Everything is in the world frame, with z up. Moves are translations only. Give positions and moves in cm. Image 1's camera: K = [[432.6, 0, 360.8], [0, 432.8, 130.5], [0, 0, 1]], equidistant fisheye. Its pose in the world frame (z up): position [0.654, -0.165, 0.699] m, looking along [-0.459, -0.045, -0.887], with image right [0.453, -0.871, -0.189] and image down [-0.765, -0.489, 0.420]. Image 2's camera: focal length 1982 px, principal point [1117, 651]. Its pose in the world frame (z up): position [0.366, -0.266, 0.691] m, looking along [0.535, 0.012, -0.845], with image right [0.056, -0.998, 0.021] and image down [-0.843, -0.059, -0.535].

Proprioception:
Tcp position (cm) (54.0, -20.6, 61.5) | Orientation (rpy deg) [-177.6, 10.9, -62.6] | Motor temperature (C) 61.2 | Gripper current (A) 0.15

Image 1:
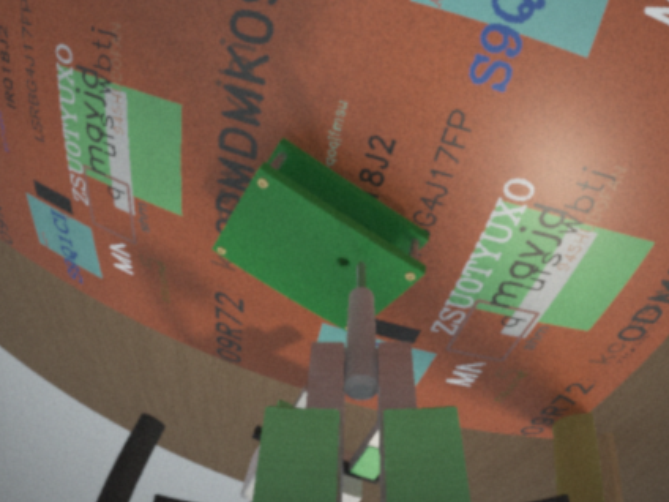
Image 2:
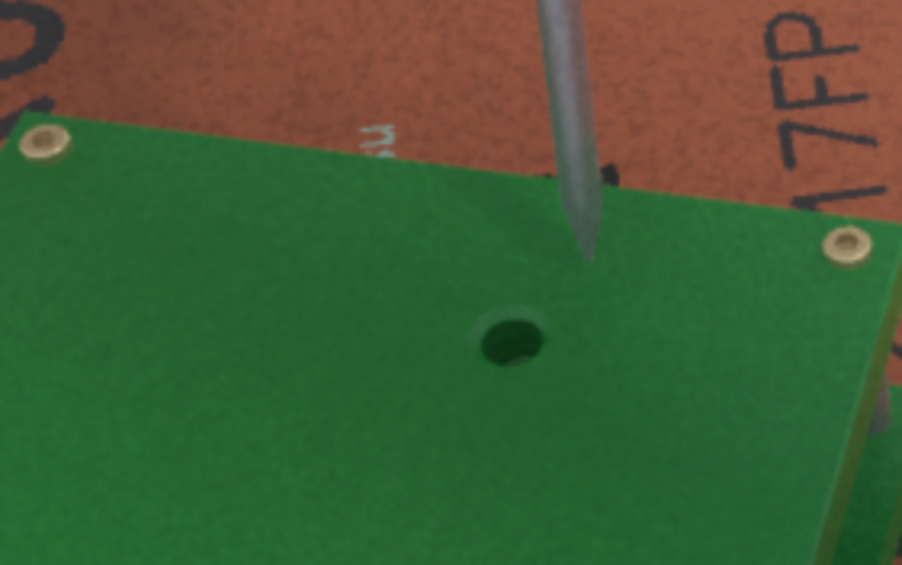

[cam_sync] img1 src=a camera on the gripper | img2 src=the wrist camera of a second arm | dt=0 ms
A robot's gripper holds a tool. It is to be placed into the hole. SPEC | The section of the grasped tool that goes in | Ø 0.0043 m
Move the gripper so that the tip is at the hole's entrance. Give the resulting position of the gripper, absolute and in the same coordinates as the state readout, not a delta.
(53.1, -19.9, 61.3)
